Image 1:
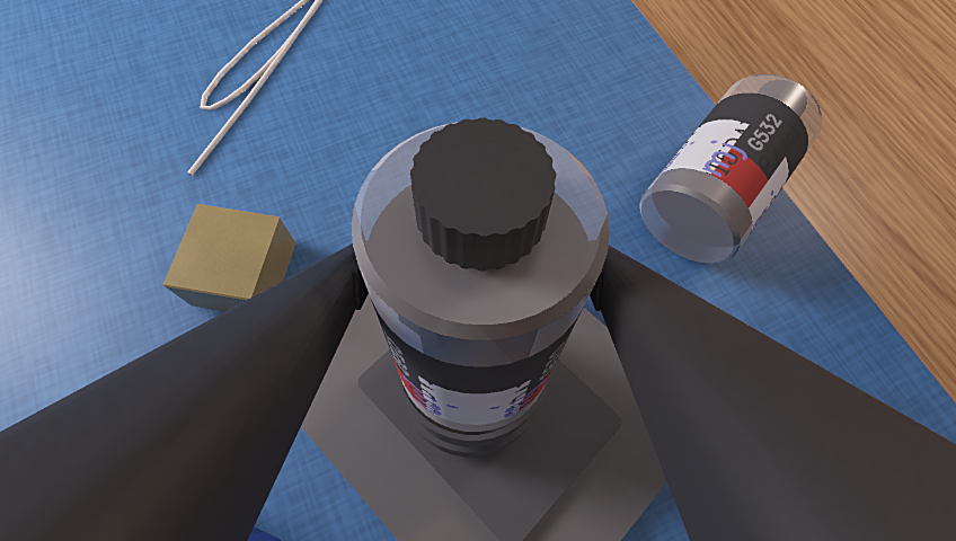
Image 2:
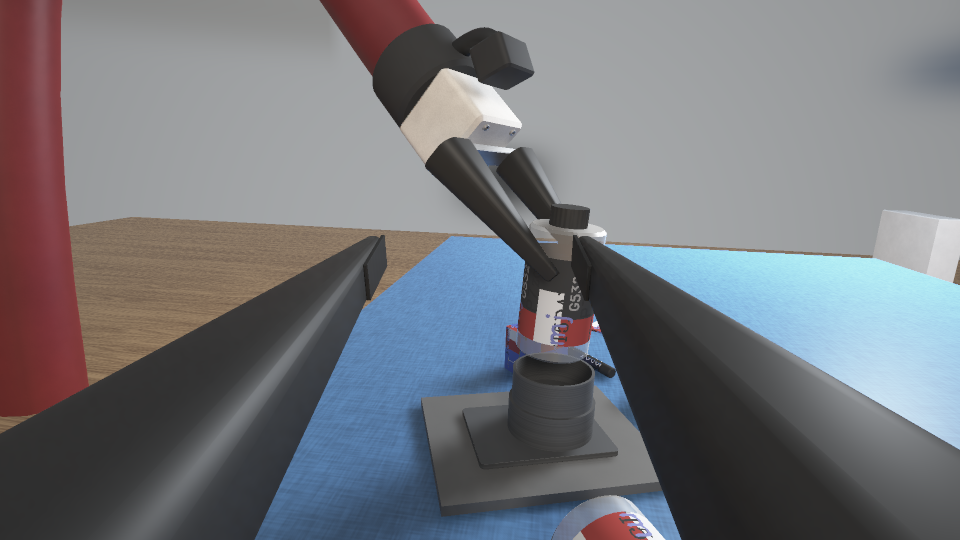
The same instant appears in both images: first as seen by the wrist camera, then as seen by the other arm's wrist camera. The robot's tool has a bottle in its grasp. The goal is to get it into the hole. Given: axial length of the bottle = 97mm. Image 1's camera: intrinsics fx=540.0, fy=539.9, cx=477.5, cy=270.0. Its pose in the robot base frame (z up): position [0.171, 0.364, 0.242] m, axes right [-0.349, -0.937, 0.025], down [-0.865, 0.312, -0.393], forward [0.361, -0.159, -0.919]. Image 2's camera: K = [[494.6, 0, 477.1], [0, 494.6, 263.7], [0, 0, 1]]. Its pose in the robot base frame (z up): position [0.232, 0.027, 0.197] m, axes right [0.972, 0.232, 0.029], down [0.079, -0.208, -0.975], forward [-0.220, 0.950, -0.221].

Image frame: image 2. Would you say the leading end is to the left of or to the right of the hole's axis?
Left

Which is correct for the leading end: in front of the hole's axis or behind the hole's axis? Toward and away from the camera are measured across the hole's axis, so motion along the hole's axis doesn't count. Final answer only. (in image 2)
Behind

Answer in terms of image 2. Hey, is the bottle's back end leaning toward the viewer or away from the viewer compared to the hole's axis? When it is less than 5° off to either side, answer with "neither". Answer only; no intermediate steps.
neither

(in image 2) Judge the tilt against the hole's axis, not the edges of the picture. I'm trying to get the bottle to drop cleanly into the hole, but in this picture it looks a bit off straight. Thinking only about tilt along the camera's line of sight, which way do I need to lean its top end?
Away from the camera

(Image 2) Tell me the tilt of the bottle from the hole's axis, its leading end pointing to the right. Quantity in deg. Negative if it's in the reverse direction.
-4

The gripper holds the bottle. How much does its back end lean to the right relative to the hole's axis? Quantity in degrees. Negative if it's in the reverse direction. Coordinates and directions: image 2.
+4
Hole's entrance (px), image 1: (472, 359)
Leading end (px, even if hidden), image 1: (474, 356)
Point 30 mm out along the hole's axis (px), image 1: (473, 334)
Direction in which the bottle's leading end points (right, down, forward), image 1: [-0.02, 0.46, 0.89]
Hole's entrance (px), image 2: (553, 368)
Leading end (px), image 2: (551, 348)
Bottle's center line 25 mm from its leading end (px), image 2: (555, 314)
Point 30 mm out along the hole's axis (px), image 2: (556, 326)
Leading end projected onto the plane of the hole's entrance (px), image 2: (549, 367)
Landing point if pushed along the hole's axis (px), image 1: (473, 366)

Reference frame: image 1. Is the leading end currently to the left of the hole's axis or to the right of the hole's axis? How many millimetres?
0.4 mm right
